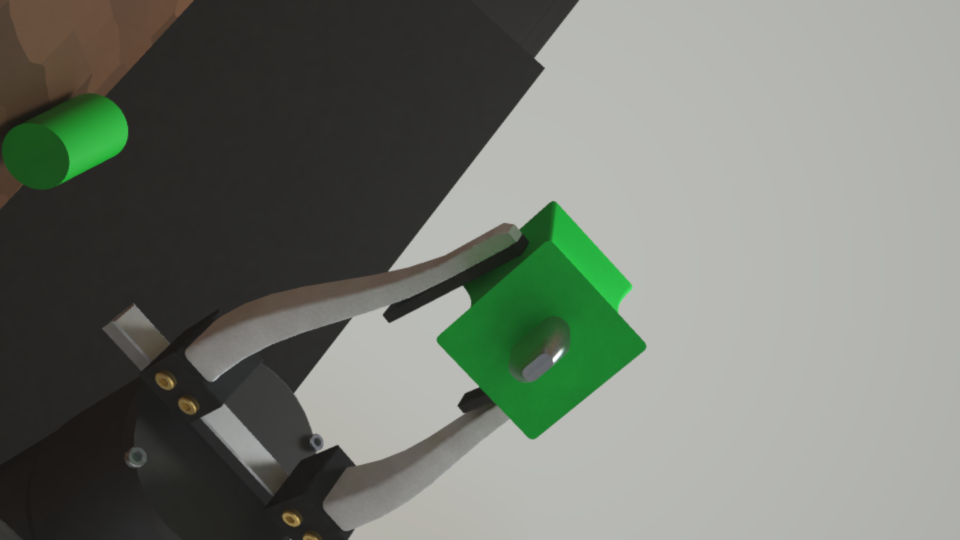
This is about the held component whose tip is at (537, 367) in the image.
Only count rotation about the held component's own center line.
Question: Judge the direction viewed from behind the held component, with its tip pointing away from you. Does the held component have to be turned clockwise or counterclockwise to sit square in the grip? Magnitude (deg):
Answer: 6° counterclockwise

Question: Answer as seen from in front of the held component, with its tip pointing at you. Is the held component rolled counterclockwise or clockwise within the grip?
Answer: counterclockwise
